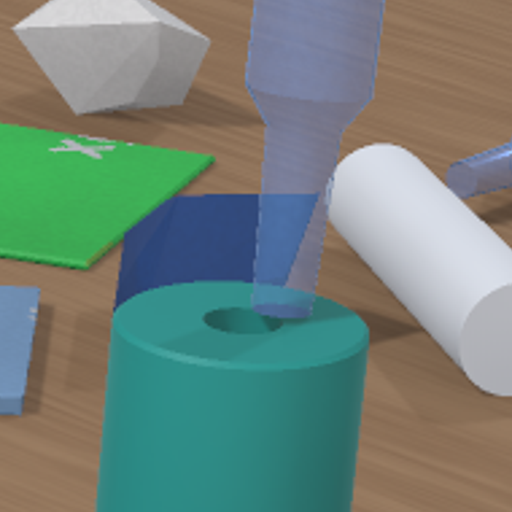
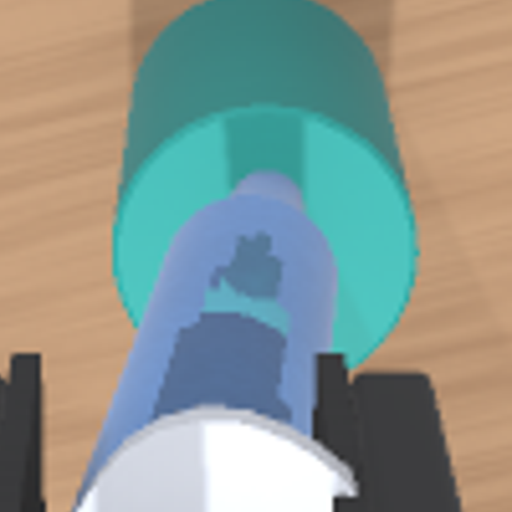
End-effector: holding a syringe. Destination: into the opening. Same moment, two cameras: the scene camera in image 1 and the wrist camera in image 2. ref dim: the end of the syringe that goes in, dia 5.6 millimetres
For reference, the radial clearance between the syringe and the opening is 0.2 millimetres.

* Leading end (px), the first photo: [281, 310]
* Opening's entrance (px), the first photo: [242, 320]
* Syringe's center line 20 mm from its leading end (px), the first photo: [313, 54]
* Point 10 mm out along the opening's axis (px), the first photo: [255, 194]
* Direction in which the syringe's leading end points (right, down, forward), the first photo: [-0.15, 0.98, 0.11]
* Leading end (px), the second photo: [267, 206]
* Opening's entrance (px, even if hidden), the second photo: [265, 255]
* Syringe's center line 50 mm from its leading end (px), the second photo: [202, 485]
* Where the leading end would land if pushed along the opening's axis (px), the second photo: [266, 204]
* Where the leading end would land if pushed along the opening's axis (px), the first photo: [280, 315]

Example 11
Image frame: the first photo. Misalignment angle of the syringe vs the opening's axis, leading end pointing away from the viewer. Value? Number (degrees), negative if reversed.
-6

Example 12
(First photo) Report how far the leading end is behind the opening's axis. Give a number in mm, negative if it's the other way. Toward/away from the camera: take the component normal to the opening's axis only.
+2

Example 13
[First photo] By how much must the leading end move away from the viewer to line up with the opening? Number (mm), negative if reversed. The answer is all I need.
-2
